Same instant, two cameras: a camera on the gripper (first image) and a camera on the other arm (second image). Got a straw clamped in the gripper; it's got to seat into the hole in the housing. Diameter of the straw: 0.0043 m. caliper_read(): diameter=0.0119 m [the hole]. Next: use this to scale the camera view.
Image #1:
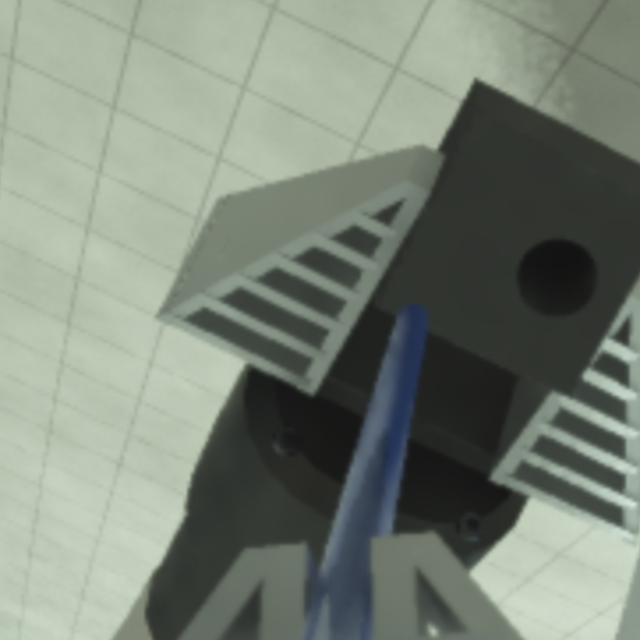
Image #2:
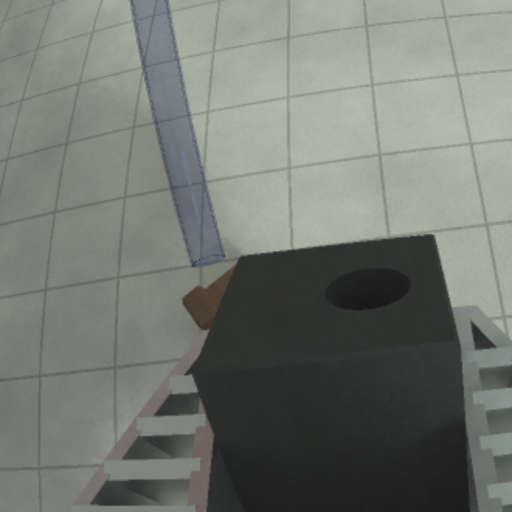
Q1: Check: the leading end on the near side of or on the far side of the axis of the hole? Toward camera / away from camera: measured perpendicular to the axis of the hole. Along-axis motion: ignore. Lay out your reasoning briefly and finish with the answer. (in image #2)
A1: Image #2: leading end at [208, 260], hole at [367, 287]
Image #1: leading end at [413, 318], hole at [557, 278]
Let g be the gap along the axis, d the offset away from image #2's camera, and s the offset to the right in image #2
s ≈ -19.1 mm
In image #2 it looks 5.7 mm out along the axis: 0.88 g + 0.46 d + 0.06 s = 5.7
In image #1 it looks 0.7 mm out along the axis: 0.29 g - 0.83 d + 0.48 s = 0.7
Solving: g = 11.8 mm, d = -7.8 mm
Final answer: Near side
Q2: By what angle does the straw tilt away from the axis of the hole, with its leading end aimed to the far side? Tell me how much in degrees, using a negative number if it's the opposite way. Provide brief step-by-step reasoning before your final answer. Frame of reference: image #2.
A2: If it were straight, the straw would be seen about 67° from end-on
It's seen about 76° from end-on
Its back end leans 76 - 67 = 9° to the far side, so its leading end points to the near side
Final answer: -9
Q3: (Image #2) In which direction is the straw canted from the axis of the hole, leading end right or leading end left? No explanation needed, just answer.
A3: Right
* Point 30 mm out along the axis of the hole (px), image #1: [573, 345]
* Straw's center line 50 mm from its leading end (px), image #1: [393, 400]
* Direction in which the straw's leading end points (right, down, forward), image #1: [-0.09, -0.26, 0.96]
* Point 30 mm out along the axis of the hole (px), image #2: [340, 67]
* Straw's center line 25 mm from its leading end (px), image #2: [157, 46]
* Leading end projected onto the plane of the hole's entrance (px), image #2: [231, 346]
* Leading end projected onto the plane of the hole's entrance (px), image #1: [415, 293]
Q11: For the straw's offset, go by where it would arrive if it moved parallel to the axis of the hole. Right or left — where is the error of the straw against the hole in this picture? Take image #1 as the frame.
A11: Left
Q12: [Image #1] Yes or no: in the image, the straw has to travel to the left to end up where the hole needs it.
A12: No
